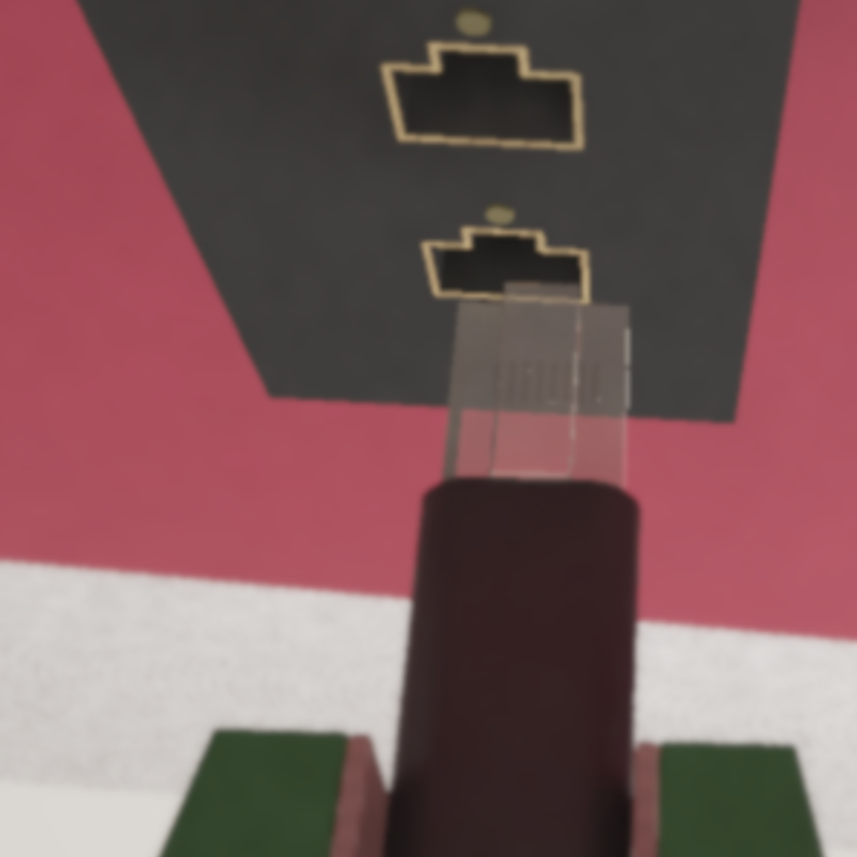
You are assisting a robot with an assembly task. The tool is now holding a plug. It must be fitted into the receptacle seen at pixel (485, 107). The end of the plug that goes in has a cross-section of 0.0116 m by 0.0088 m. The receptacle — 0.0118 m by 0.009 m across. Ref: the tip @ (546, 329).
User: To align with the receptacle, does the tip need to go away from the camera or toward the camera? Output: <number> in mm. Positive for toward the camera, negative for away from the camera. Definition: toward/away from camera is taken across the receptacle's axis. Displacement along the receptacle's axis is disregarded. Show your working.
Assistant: Tip at (546, 329), receptacle at (485, 107)
Gap along the axis ≈ 10.5 mm
Pushed straight in, it lands at (558, 204)
Its miss has a component of 86.0 px away from the camera
Scale that way ≈ 8.67 px/mm
Offset = 86.0 / 8.67 = 9.9 mm
Final answer: 9.9

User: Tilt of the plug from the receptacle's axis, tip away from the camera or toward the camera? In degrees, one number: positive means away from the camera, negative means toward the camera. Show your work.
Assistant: Tip at (546, 329)
30 mm back along its center line: (519, 735)
If it were straight, that would be at (506, 748)
The difference has a component of 11.5 px toward the camera
At about 3.95 px/mm, that's 11.5 / 3.95 = 2.9 mm
Its tail end leans asin(2.9 / 30) = 6° that way, so its tip points away from the camera
Final answer: 6
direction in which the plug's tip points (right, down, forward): [0.02, -0.88, 0.47]
